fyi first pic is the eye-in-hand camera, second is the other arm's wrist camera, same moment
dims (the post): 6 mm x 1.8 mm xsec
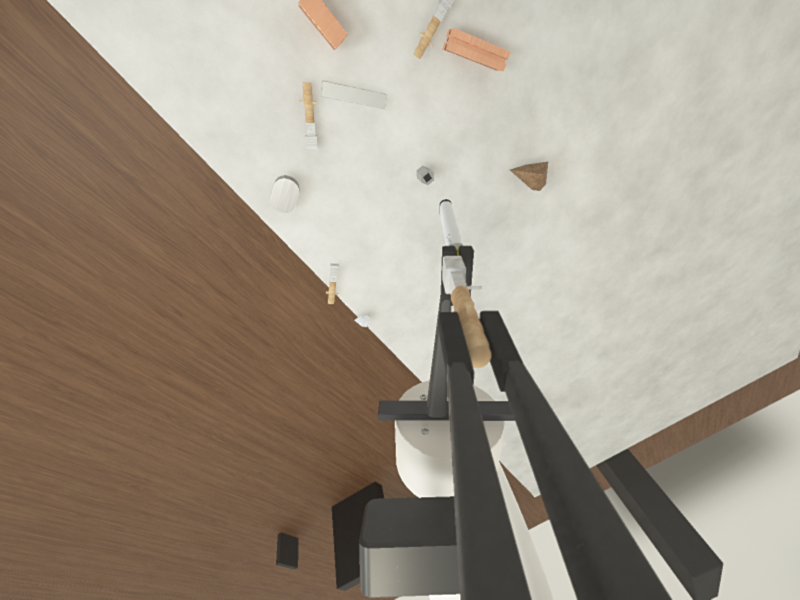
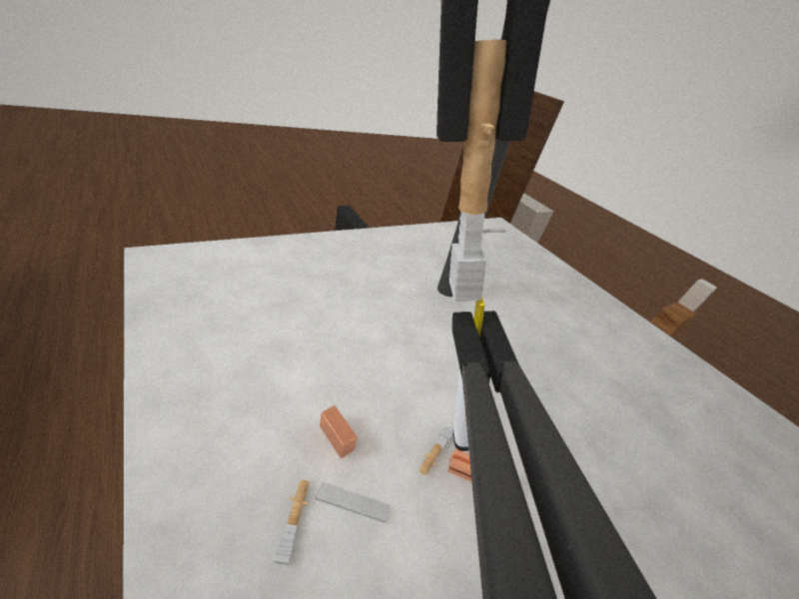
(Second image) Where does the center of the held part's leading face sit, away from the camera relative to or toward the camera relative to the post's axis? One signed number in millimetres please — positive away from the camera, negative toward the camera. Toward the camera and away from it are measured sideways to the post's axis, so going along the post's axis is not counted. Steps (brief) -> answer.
The second image: leading end at (464,290), post at (480,298)
The first image: leading end at (451,267), post at (460,273)
Let g be the gap along the axis, d the offset away from the second image's camera, and s the offset to the right in the second image
s ≈ -5.7 mm
In the second image it looks 2.1 mm out along the axis: 0.78 g + 0.62 d + 0.02 s = 2.1
In the first image it looks -3.6 mm out along the axis: 0.54 g - 0.74 d + 0.4 s = -3.6
Solving: g = 0.9 mm, d = 2.4 mm
So: +2.4
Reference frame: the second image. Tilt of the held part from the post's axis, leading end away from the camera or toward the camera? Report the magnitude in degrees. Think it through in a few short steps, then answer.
If it were straight, the held part would be seen about 52° from end-on
It's seen about 58° from end-on
Its back end leans 58 - 52 = 6° away from the camera, so its leading end points toward the camera
So: toward, 6 degrees
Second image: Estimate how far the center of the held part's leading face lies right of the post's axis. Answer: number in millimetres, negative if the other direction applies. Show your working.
Leading end at (464,290), post at (480,298)
Gap along the axis ≈ 0.9 mm
Pushed straight on, it lands at (464,292)
Its miss has a component of 16.9 px left
Scale that way ≈ 2.95 px/mm
Offset = 16.9 / 2.95 = 5.7 mm
So: -5.7
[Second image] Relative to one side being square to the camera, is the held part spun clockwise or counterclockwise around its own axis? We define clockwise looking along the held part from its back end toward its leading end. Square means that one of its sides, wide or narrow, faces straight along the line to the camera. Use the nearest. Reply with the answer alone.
counterclockwise
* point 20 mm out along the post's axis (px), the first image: (465,295)
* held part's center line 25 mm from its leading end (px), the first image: (458,291)
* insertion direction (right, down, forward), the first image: [0.02, -0.57, 0.82]
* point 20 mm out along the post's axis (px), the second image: (487,247)
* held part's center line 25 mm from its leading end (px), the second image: (471,222)
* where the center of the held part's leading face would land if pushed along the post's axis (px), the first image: (451,267)
